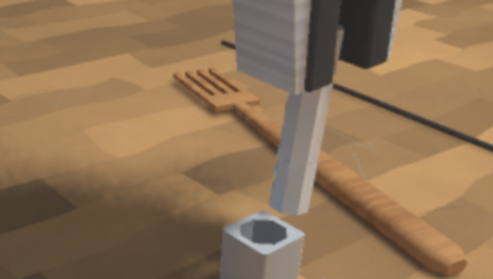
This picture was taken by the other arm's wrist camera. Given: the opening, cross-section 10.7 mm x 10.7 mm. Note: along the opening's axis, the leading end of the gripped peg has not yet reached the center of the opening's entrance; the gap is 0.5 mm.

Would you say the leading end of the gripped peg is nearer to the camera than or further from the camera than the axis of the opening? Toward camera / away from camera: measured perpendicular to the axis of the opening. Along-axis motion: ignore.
Further

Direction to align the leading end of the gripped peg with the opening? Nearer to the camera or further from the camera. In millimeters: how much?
12 mm nearer

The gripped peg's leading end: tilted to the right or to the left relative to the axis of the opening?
Left

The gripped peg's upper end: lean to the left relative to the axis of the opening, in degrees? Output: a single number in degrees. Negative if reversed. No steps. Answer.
-3.0

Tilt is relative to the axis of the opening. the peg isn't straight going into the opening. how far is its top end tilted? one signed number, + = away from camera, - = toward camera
+3.8°

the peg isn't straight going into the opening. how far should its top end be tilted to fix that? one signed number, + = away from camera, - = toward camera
-3.8°
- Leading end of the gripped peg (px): [288, 205]
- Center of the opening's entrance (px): [263, 231]
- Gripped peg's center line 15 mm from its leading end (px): [298, 149]
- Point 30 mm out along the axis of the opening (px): [276, 110]
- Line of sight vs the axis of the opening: 57.9°
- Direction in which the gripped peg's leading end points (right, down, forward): [-0.10, 0.88, 0.46]
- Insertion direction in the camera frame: [-0.04, 0.86, 0.51]
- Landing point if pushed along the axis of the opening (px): [288, 207]
